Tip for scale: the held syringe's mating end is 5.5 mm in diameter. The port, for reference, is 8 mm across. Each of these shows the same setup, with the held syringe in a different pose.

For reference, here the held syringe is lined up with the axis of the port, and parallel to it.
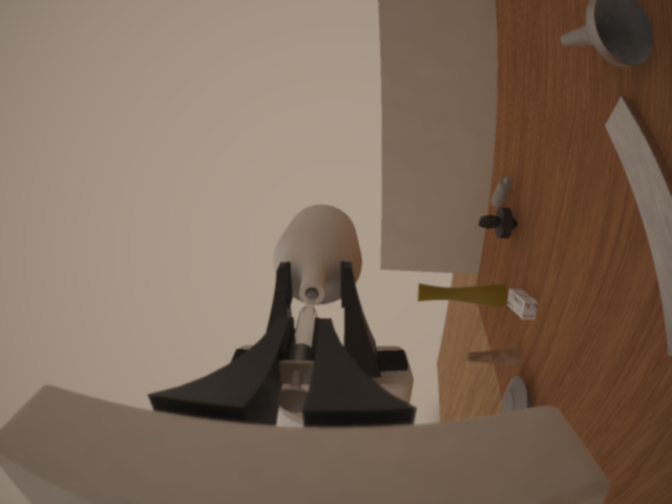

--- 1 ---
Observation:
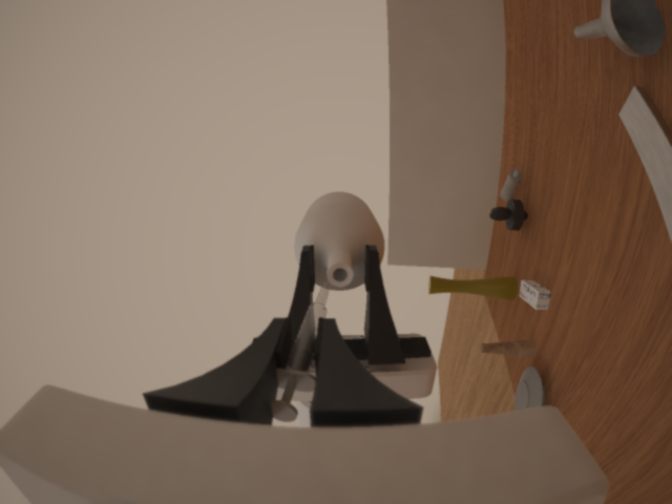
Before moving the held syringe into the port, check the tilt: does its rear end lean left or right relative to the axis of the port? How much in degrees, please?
left, 9 degrees
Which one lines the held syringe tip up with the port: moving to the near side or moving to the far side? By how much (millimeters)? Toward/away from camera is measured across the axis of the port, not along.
near side, 5.3 mm
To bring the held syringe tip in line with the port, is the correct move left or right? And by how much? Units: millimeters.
right, 7.0 mm
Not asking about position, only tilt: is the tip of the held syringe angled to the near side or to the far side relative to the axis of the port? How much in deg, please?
near side, 9 degrees
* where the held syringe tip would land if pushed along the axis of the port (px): [326, 283]

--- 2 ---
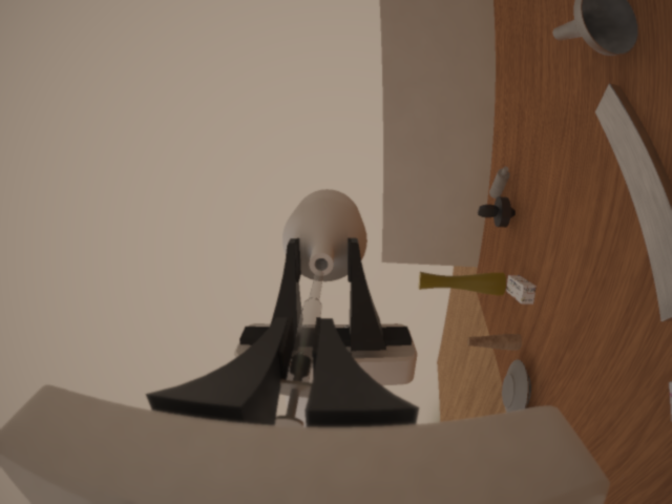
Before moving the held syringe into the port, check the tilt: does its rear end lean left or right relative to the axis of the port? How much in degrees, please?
left, 2 degrees
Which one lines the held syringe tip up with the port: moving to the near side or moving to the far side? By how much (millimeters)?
far side, 1.8 mm
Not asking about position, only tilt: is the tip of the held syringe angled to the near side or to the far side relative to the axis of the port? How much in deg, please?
near side, 20 degrees
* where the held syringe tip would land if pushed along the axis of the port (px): [321, 261]

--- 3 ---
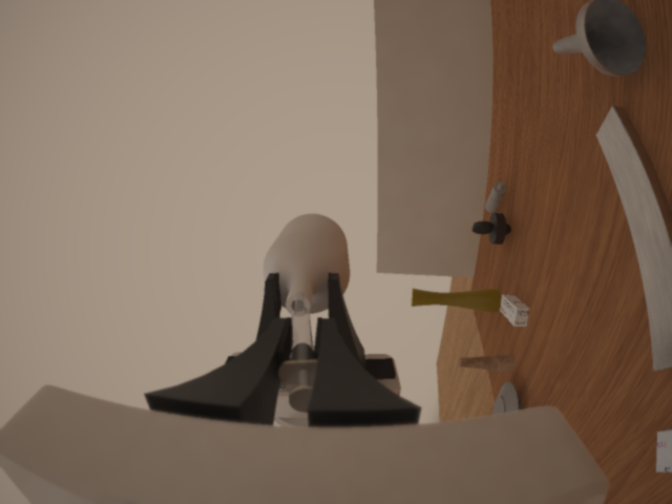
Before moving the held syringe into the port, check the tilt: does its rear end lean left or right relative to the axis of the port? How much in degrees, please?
right, 7 degrees
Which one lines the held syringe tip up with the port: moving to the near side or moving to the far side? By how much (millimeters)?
far side, 8.3 mm
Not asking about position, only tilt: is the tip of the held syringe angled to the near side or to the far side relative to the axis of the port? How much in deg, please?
far side, 2 degrees
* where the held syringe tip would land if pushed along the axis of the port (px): [300, 292]

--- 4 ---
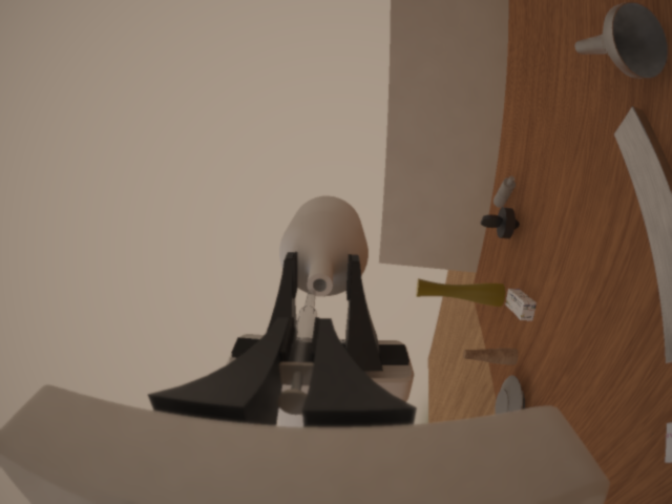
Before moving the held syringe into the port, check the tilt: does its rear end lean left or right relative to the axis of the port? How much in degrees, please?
0 degrees
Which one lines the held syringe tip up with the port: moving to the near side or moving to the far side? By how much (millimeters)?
near side, 3.8 mm
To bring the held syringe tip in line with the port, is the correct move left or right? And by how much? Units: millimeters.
right, 3.8 mm
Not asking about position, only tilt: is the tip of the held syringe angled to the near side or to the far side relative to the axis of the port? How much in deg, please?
0 degrees
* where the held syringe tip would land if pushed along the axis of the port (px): [312, 290]

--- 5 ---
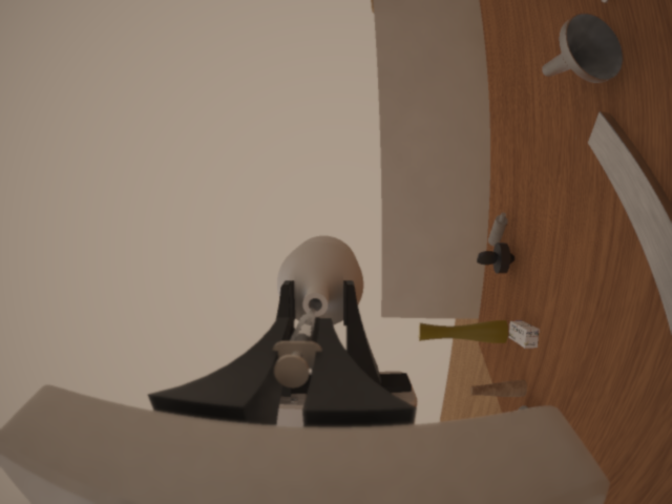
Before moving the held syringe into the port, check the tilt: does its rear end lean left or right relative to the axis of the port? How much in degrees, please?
left, 1 degree
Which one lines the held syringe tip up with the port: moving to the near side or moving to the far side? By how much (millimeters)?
near side, 3.3 mm
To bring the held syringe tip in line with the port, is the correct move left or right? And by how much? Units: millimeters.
right, 0.8 mm
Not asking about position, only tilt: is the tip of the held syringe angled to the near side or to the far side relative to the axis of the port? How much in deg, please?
far side, 4 degrees
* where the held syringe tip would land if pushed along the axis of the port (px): [312, 309]

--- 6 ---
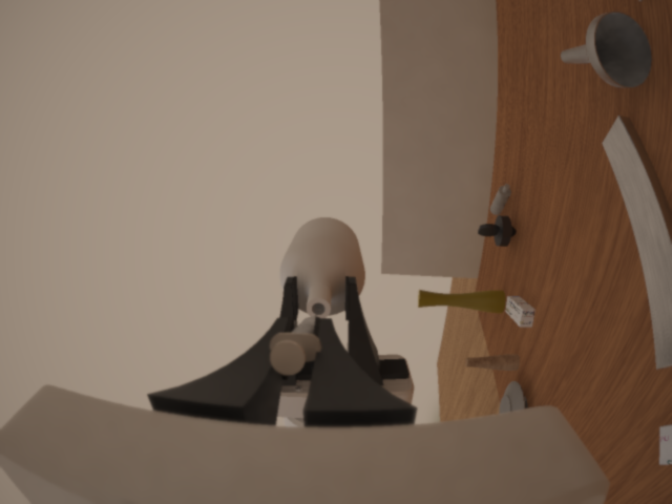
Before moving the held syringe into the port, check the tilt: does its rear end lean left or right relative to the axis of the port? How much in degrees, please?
left, 5 degrees
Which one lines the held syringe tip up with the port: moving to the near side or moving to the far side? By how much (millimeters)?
near side, 1.4 mm
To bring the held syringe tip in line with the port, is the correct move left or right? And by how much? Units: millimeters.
right, 1.1 mm
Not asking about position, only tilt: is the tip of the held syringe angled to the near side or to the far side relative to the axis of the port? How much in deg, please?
far side, 20 degrees
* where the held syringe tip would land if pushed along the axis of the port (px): [316, 310]

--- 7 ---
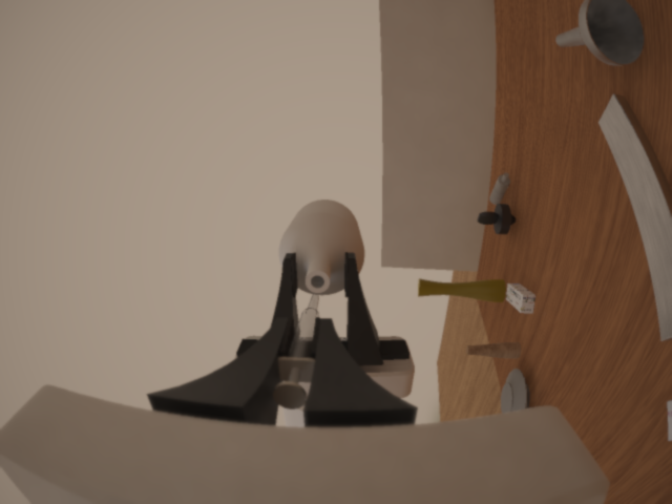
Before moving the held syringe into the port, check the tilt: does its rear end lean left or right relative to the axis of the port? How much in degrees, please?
left, 2 degrees
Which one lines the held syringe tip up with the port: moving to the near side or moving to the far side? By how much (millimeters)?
near side, 4.5 mm
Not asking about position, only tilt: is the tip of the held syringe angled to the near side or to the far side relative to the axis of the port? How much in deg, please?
far side, 2 degrees
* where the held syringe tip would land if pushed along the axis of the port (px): [316, 289]
